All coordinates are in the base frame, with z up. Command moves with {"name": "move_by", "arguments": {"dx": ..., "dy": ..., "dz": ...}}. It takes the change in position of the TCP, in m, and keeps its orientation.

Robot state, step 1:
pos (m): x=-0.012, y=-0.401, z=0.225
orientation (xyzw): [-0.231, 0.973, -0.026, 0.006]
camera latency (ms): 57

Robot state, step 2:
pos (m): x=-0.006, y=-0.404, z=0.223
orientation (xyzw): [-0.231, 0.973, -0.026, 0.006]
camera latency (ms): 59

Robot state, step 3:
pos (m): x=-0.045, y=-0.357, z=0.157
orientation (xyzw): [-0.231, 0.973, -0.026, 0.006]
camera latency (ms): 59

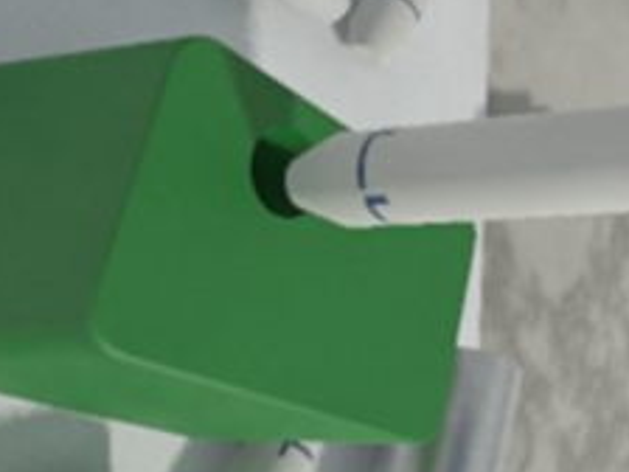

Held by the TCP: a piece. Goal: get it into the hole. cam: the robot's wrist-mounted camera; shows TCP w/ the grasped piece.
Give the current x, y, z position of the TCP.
x=-0.045, y=-0.357, z=0.157
